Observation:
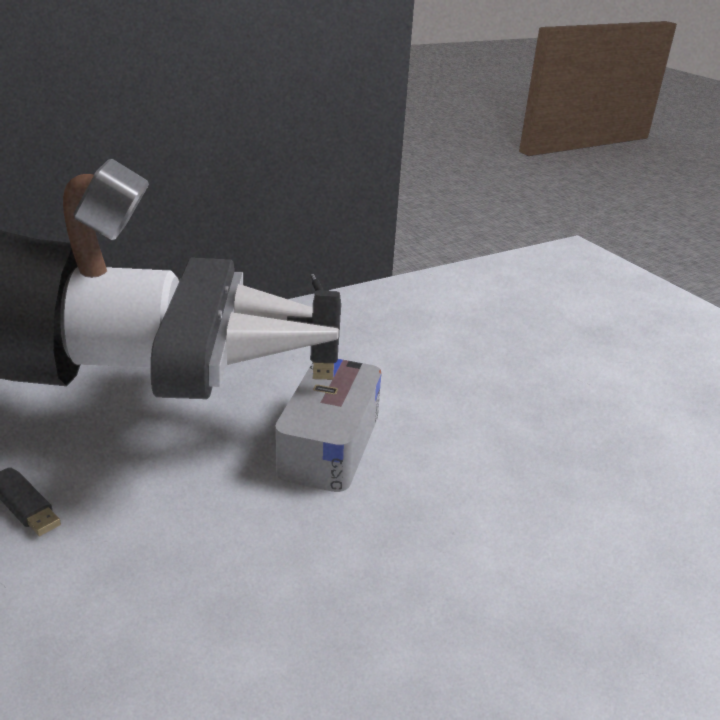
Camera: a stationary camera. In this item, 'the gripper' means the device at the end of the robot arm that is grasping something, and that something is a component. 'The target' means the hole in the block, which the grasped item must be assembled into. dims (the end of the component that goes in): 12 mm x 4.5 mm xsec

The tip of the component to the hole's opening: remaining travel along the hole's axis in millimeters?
9 mm
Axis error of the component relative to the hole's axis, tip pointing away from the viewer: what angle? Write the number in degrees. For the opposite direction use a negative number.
-5
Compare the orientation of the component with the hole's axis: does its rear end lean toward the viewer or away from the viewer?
away
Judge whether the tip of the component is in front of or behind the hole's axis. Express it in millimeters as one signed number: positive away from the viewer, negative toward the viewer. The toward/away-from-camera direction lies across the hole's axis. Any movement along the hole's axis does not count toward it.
-2
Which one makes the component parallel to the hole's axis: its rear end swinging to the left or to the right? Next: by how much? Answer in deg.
1 deg left
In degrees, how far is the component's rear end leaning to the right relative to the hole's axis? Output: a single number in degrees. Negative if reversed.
+1
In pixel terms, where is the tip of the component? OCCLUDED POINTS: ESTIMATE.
(322, 377)
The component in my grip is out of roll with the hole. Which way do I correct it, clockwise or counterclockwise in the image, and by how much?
Clockwise, by 17°.
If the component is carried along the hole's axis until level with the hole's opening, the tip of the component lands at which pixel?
(322, 391)
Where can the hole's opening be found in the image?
(325, 389)
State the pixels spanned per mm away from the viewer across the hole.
1.0
